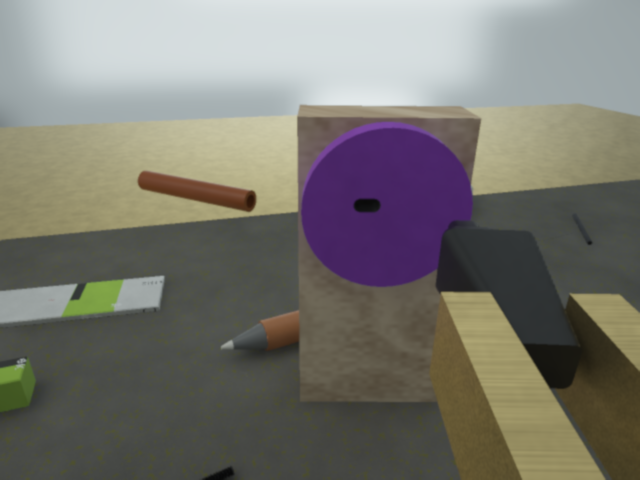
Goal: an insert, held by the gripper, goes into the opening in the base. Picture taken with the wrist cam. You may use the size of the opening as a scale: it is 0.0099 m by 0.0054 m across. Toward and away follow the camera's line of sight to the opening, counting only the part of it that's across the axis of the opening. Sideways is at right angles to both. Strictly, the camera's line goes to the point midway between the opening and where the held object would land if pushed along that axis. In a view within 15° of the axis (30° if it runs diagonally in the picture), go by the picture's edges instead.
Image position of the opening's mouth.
[367, 205]
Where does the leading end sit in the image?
[462, 227]
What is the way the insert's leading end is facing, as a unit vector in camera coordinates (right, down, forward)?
[0.06, -0.41, 0.91]
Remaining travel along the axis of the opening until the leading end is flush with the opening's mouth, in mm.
21.2 mm
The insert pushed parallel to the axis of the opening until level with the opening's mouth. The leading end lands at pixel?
[445, 203]
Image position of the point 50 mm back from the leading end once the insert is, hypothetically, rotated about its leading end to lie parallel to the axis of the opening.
[528, 320]
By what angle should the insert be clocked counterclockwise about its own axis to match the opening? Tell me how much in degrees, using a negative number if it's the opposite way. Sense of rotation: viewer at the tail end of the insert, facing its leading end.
0
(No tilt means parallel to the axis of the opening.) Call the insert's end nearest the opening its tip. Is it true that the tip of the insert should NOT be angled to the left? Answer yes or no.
no
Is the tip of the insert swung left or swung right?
It's swung right.
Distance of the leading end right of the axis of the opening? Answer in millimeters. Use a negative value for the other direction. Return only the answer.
+25.3
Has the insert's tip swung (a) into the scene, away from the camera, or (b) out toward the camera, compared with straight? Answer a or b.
a
